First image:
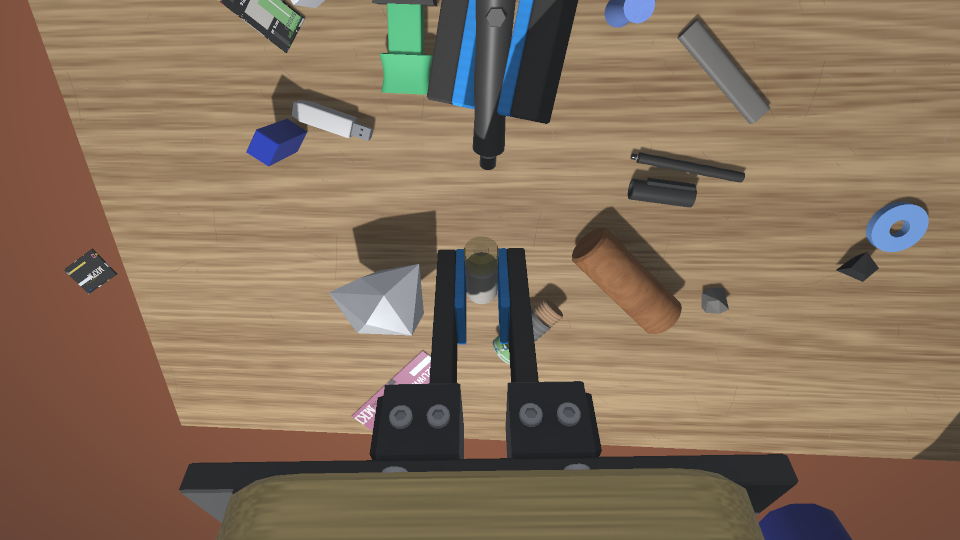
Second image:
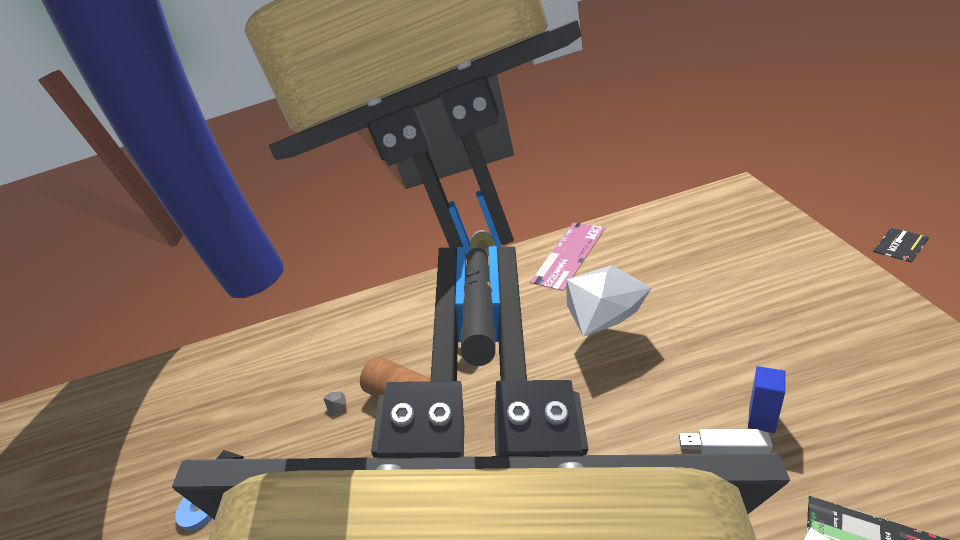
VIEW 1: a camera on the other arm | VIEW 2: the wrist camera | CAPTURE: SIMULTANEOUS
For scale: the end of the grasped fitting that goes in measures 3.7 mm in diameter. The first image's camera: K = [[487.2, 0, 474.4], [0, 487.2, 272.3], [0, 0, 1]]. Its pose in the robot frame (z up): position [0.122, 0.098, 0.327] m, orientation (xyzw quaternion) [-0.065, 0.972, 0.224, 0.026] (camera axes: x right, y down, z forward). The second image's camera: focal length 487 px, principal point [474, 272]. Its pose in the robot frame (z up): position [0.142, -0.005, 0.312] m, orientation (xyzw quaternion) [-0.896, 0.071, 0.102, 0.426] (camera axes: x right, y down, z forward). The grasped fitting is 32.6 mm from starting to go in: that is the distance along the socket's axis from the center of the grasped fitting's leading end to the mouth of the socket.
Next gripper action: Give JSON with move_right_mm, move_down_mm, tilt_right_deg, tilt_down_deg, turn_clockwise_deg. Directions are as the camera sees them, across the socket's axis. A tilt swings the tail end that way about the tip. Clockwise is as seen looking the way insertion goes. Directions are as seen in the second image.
{"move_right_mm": 1.9, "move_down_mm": -0.3, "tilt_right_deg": 0, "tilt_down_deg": -8, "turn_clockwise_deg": 0}
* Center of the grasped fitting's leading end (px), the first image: [487, 165]
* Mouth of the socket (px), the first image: [481, 249]
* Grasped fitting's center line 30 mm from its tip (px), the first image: [494, 27]
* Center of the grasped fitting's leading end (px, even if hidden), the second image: [477, 254]
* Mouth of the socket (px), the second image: [482, 245]
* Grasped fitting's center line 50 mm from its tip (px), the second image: [477, 307]
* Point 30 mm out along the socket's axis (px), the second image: [482, 253]
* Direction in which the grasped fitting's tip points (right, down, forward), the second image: [0.00, -0.28, 0.96]
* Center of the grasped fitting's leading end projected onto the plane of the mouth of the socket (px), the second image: [477, 246]
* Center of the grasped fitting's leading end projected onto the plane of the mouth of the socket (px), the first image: [487, 250]
